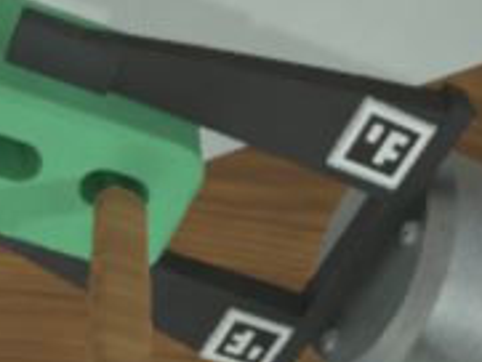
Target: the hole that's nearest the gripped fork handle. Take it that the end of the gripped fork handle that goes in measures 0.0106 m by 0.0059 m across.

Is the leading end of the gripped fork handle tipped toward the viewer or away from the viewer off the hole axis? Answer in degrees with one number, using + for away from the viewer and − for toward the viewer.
7
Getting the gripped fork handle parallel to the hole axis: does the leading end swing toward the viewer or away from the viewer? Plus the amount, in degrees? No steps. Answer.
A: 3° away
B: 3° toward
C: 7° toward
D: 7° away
C
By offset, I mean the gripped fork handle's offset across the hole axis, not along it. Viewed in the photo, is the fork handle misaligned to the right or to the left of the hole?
Right
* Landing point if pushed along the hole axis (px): [121, 188]
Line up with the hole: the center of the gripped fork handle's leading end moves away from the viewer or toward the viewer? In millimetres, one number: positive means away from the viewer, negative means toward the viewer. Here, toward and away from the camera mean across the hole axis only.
1
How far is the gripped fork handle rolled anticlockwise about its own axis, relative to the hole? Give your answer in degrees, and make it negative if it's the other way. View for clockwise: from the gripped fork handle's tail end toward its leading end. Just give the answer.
0
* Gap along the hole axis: 2 mm
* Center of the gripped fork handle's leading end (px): [121, 196]
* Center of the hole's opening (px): [114, 192]
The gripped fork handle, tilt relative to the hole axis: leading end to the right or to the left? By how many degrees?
0°
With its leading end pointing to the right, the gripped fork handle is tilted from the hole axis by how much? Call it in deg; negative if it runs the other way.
0
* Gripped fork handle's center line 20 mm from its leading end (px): [120, 253]
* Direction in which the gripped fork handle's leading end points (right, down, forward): [0.03, -0.57, 0.82]
